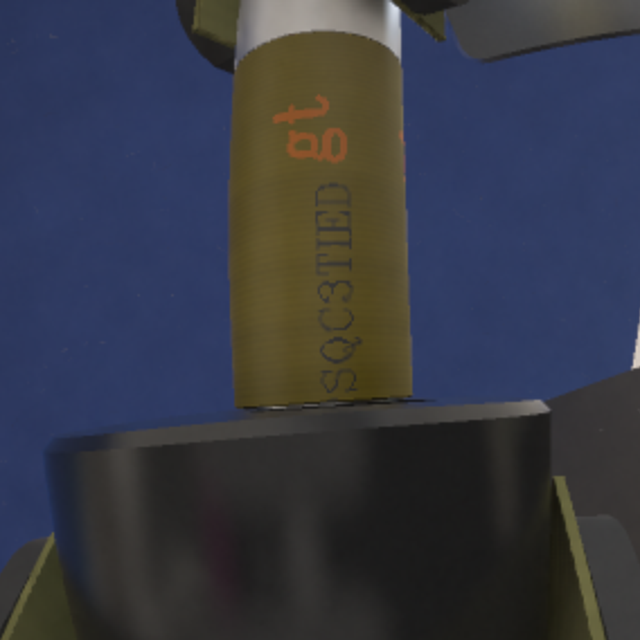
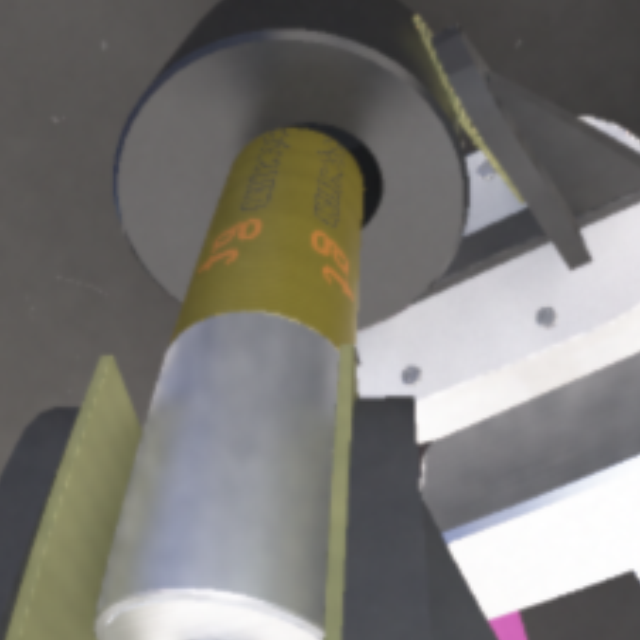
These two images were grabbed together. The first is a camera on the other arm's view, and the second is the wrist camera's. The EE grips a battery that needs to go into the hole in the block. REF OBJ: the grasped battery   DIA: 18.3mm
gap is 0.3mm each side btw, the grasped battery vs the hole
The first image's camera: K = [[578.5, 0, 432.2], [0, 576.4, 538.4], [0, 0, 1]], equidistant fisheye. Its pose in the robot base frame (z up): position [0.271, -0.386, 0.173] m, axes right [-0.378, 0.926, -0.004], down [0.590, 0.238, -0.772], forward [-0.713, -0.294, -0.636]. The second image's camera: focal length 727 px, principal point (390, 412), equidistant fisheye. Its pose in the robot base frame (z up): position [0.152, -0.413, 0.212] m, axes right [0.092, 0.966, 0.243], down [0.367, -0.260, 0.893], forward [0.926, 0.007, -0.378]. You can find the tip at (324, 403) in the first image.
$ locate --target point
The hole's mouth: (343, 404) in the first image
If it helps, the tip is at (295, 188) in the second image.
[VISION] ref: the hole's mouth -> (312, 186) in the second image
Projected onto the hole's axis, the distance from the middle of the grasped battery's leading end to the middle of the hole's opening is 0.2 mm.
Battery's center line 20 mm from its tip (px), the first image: (317, 217)
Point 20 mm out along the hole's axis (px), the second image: (298, 273)
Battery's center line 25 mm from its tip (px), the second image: (272, 302)
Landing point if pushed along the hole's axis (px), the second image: (295, 188)
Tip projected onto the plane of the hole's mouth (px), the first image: (324, 405)
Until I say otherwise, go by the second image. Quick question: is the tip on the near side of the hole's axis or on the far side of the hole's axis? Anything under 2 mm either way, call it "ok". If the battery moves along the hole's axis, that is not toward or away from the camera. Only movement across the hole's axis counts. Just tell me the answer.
ok
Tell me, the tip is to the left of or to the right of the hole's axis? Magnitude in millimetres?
2.3 mm left
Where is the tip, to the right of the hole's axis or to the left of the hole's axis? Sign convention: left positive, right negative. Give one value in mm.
2.3
